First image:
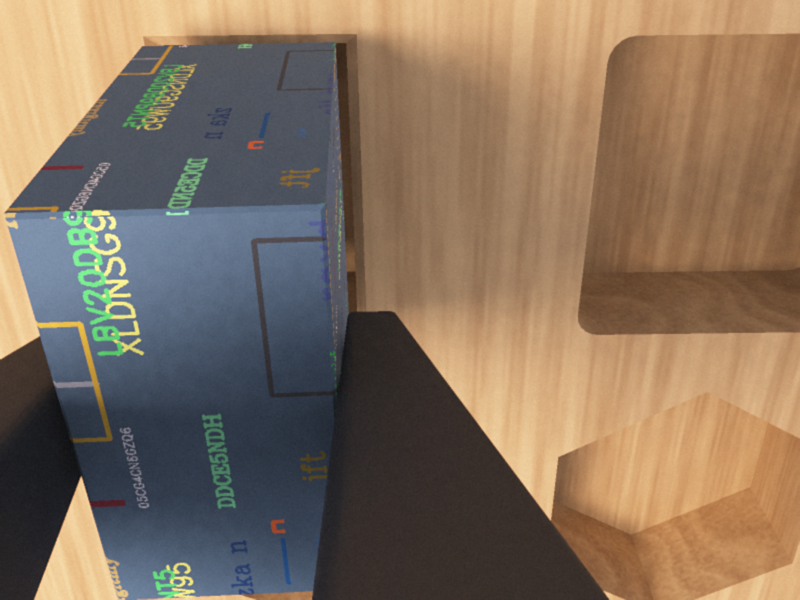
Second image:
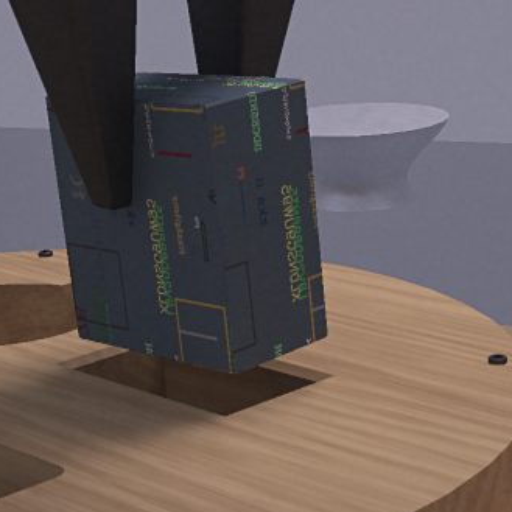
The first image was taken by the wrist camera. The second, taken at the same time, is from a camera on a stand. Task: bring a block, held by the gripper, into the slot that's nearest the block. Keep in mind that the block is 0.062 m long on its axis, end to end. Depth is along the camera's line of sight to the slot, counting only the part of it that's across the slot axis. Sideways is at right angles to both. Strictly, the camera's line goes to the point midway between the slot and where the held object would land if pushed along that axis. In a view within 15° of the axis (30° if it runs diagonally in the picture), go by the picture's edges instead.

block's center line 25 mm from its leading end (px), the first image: (241, 273)
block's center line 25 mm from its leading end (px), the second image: (188, 240)
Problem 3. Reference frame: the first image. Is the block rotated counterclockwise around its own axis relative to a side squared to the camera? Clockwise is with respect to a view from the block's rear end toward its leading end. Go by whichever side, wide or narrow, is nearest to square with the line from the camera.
yes
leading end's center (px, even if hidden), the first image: (257, 204)
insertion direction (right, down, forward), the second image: [0.07, 0.95, 0.31]
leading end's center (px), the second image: (199, 338)
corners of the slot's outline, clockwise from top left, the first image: (156, 47), (345, 45), (357, 333), (201, 335)
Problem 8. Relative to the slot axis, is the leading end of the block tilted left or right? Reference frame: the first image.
left
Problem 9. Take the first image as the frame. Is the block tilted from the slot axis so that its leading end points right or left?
left
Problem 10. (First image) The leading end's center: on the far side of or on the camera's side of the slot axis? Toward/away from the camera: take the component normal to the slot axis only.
camera's side
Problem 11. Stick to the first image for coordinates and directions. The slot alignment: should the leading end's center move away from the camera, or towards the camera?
away
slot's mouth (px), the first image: (266, 204)
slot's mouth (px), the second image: (191, 369)
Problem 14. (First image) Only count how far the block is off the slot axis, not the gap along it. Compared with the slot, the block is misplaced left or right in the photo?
Left
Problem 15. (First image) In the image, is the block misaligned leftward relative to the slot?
Yes
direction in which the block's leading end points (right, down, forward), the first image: [-0.05, -0.53, 0.85]
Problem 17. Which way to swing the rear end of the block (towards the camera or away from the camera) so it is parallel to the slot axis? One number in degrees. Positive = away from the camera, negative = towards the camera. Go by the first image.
-1
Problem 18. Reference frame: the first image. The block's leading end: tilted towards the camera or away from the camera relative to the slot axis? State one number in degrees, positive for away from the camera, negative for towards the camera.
-1
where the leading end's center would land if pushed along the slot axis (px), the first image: (264, 185)
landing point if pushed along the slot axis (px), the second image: (201, 372)
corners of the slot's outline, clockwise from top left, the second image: (66, 363), (161, 332), (323, 376), (225, 412)
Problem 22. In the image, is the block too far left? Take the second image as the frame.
No
